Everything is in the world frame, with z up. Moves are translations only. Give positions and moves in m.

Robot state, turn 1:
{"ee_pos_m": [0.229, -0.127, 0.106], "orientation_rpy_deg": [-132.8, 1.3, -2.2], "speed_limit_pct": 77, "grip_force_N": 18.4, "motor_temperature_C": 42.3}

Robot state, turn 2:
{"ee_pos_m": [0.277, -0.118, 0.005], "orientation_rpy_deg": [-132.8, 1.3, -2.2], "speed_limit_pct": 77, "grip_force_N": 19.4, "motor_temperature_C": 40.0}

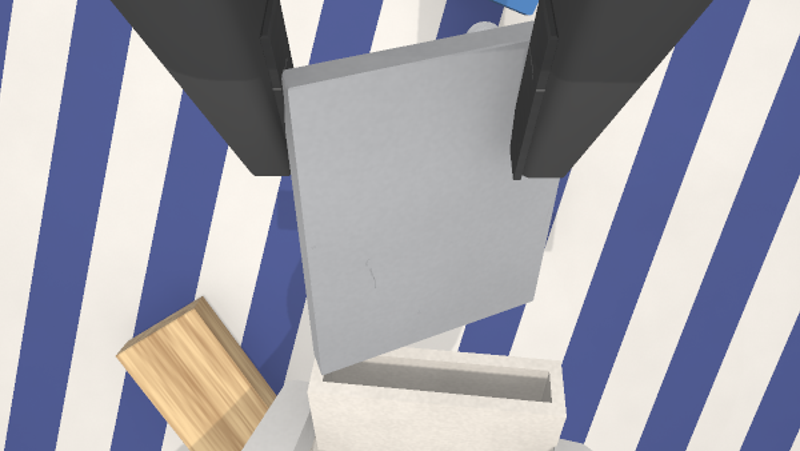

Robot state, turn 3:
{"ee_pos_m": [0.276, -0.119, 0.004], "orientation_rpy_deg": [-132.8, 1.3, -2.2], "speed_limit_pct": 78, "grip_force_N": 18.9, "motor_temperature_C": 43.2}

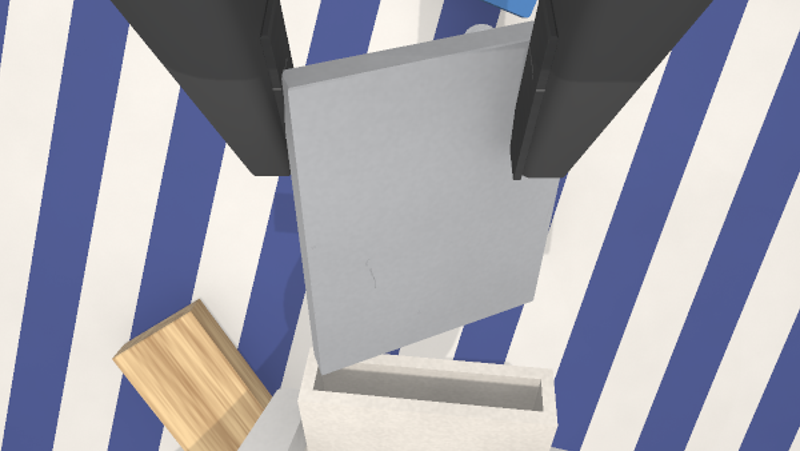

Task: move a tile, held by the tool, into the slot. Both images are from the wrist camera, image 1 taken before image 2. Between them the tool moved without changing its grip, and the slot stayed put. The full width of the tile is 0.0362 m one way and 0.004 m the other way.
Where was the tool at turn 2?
[0.277, -0.118, 0.005]
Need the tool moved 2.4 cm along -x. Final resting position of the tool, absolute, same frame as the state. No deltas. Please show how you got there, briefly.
Now at [0.276, -0.119, 0.004]
Move by [-0.024, 0.000, 0.000]
x: 0.276 - 0.024 = 0.252
y: -0.119 + 0.000 = -0.119
z: 0.004 + 0.000 = 0.004
Answer: [0.252, -0.119, 0.004]
